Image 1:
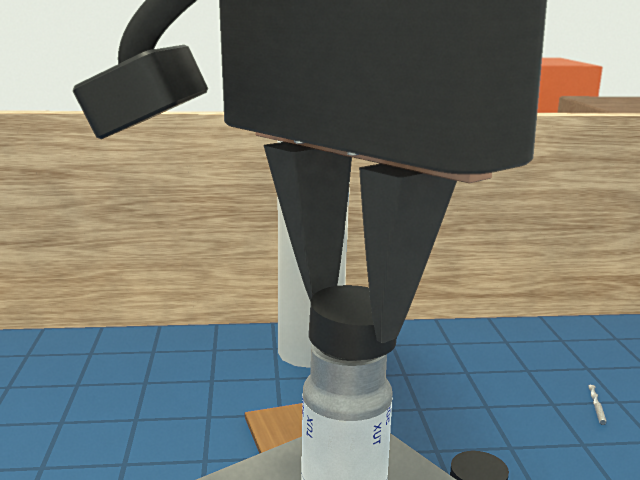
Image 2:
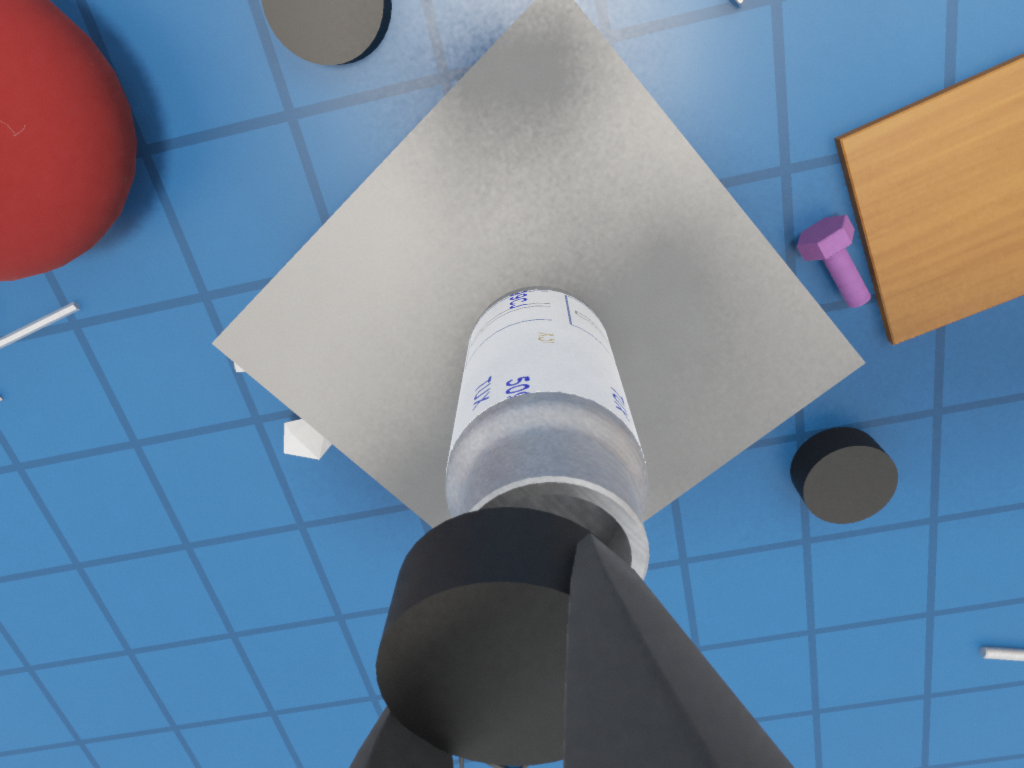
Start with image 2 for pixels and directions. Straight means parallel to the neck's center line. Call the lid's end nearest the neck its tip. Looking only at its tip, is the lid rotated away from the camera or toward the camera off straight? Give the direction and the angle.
Toward the camera, 3°
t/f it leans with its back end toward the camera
false
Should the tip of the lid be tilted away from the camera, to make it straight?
Yes
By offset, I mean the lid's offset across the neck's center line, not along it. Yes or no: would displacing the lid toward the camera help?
Yes
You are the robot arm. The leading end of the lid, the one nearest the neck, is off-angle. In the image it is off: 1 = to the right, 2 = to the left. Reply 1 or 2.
1
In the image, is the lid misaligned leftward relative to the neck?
Yes
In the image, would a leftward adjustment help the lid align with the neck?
No
